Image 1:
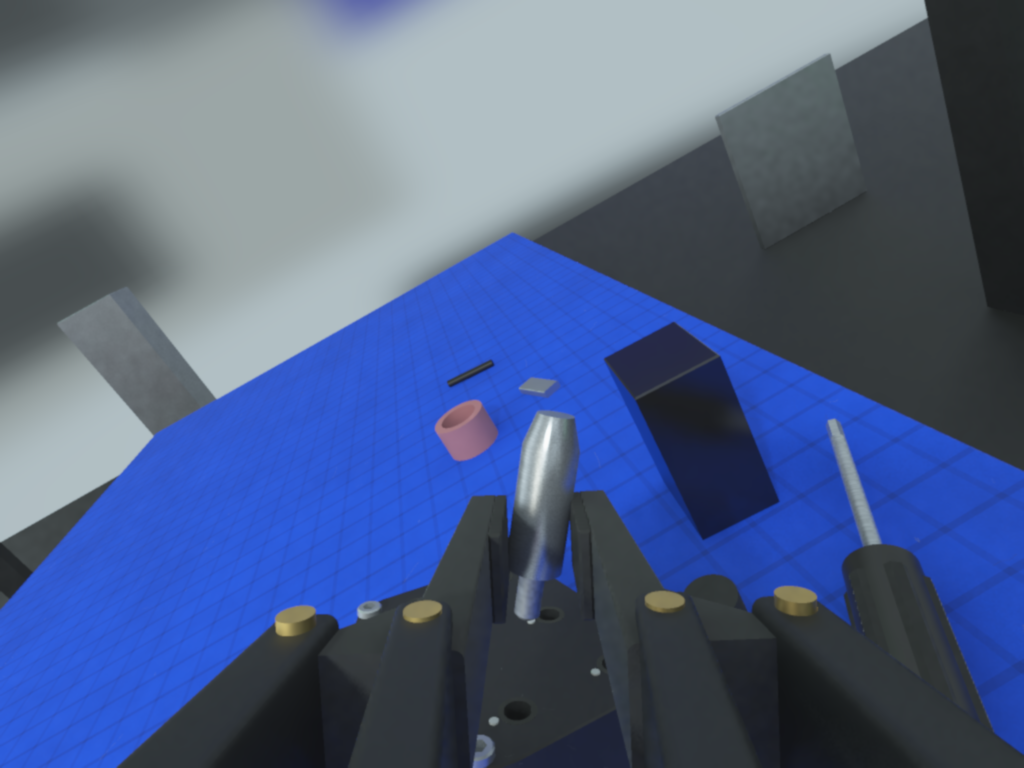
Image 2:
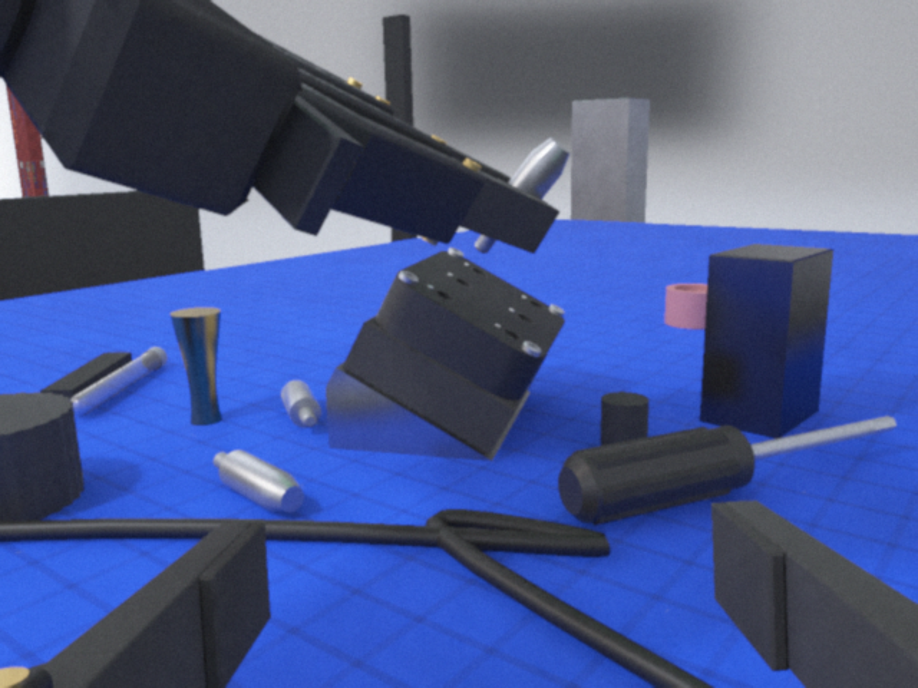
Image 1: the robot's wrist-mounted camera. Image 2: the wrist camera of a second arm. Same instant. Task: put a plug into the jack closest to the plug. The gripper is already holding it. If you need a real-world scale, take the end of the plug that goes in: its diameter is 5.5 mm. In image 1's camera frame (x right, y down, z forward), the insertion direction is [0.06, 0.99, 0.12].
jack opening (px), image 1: [517, 710]
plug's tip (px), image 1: [526, 616]
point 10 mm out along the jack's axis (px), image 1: [515, 667]
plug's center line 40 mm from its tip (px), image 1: [553, 434]
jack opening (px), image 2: [444, 295]
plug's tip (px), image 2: [479, 249]
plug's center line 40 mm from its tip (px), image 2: [552, 156]
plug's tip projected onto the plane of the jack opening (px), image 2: [453, 300]
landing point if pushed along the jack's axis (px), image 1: [531, 703]
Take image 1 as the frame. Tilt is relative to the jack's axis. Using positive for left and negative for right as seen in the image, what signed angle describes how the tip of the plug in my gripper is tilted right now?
11°
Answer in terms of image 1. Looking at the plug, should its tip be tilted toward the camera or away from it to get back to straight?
away
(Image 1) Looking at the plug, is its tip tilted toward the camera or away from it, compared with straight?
toward
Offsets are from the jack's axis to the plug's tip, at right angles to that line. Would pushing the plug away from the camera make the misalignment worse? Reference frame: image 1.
Yes
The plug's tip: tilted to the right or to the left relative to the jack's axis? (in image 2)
left
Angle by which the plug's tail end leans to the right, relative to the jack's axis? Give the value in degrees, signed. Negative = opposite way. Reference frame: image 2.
10
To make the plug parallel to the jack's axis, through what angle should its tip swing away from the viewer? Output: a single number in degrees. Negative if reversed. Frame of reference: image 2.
-6
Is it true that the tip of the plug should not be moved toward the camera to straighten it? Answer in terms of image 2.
No
